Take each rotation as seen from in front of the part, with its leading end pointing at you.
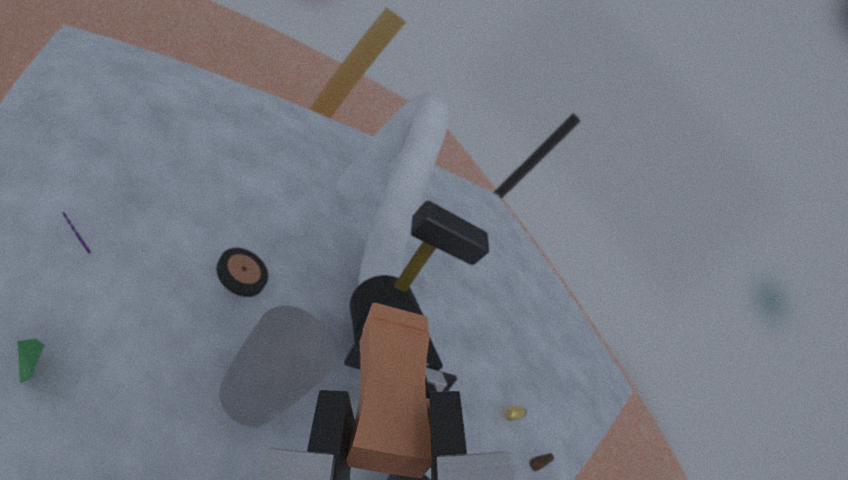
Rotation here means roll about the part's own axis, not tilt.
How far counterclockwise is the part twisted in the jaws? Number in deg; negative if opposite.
20
